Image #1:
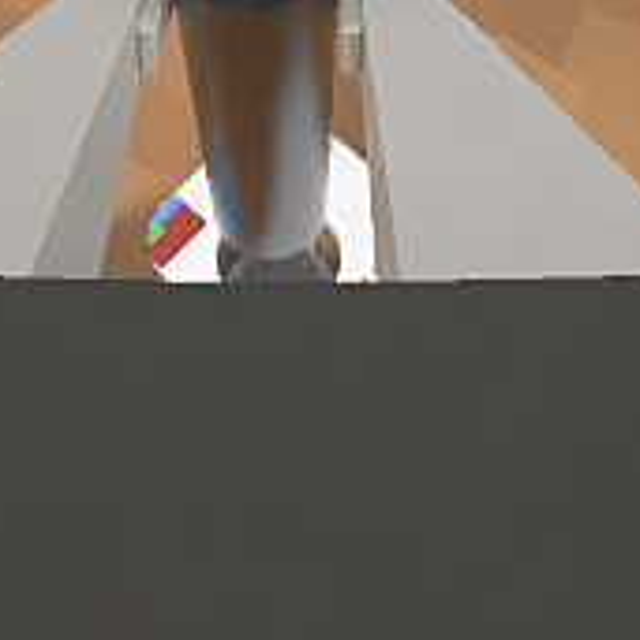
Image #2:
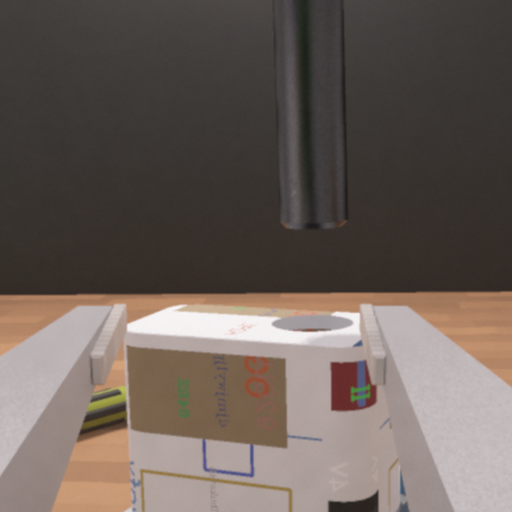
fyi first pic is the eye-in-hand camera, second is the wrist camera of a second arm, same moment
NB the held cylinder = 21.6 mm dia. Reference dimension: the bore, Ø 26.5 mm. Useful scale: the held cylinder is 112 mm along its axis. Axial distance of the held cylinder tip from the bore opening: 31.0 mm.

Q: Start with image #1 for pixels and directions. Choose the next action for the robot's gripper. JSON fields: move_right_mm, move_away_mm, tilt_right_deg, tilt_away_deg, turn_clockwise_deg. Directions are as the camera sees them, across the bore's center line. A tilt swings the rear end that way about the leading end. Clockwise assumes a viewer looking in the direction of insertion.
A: {"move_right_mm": 1.0, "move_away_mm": -0.1, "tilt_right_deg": 0, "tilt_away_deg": 1, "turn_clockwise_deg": 0}
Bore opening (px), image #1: [278, 255]
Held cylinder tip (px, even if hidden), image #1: [270, 207]
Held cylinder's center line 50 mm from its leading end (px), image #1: [263, 111]
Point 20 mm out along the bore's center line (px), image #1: [276, 226]
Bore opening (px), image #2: [312, 323]
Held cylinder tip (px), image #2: [313, 226]
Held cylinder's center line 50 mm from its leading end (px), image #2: [309, 64]
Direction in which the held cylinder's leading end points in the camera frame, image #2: [0.03, 0.99, 0.15]
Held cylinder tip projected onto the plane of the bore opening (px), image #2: [315, 322]
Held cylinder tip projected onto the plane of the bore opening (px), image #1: [273, 255]
